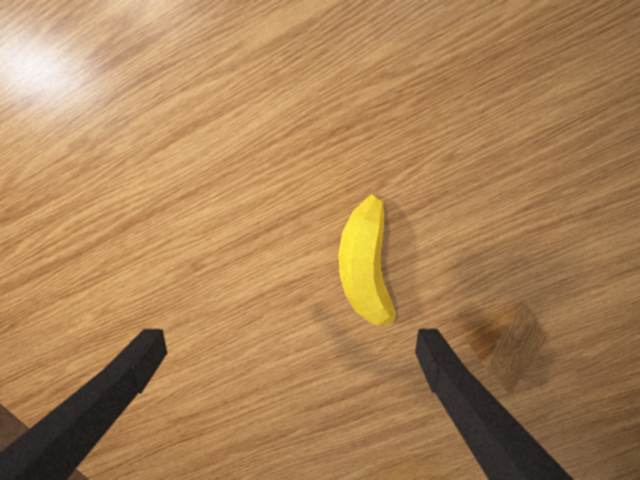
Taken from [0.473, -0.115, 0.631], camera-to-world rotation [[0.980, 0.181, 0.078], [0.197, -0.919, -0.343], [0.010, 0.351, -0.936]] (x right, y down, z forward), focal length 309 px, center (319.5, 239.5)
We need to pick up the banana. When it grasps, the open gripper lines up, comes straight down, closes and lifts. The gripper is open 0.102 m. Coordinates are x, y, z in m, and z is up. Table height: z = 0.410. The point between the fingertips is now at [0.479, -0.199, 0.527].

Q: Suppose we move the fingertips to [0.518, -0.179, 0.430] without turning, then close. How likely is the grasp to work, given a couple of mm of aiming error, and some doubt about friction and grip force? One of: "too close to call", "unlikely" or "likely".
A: too close to call

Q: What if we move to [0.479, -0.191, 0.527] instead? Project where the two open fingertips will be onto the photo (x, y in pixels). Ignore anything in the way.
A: [166, 325] and [422, 325]

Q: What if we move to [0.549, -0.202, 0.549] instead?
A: [333, 418] and [611, 417]

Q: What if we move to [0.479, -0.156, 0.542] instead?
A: [146, 264] and [471, 264]

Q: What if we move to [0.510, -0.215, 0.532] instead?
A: [234, 392] and [477, 391]
